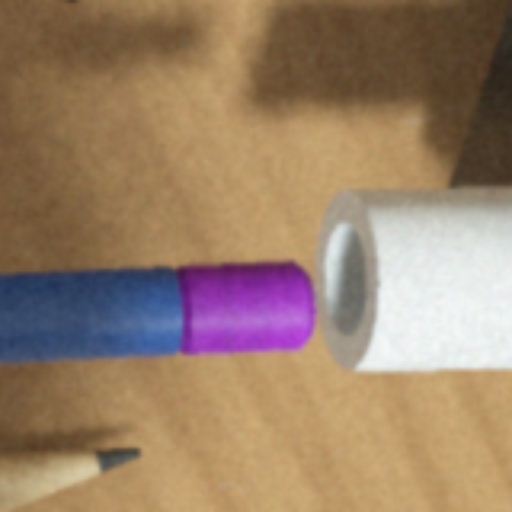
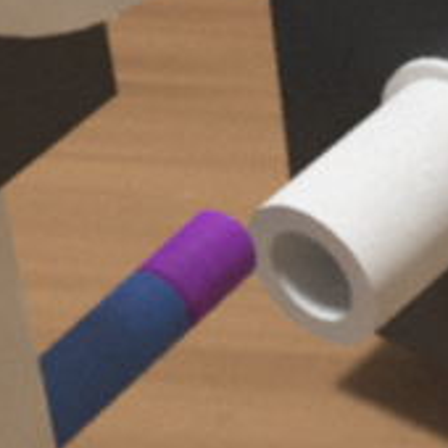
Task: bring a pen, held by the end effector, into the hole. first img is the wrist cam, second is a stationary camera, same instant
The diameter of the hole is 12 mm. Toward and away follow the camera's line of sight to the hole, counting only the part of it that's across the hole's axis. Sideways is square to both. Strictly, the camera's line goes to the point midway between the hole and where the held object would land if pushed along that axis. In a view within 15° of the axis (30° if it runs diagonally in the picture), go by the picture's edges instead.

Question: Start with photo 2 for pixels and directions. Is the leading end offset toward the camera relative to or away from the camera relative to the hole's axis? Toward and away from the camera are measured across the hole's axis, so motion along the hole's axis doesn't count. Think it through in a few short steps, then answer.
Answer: Photo 2: leading end at (230, 238), hole at (311, 275)
Photo 1: leading end at (305, 304), hole at (345, 279)
Let g be the gap along the axis, d the offset away from photo 2's camera, and s the offset downward in photo 2
s ≈ -9.0 mm
In photo 2 it looks 4.2 mm out along the axis: 0.83 g + 0.55 d + 0.01 s = 4.2
In photo 1 it looks 2.4 mm across the axis (down is positive): -0.99 d + 0.14 s = 2.4
Solving: g = 7.6 mm, d = -3.7 mm
Final answer: toward

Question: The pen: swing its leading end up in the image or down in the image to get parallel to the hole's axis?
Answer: down

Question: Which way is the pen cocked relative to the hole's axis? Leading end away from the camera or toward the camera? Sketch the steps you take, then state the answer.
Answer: Leading end at (230, 238)
20 mm back along its center line: (118, 340)
If it were straight, that would be at (111, 337)
The difference has a component of 2.6 px toward the camera
At about 4.71 px/mm, that's 2.6 / 4.71 = 0.6 mm
Its back end leans asin(0.6 / 20) = 2° that way, so its leading end points away from the camera
Final answer: away
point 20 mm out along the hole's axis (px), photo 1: (157, 282)
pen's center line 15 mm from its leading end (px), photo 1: (154, 311)
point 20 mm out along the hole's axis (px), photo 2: (197, 373)
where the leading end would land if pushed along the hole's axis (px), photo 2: (273, 203)
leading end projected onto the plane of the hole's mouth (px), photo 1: (379, 303)
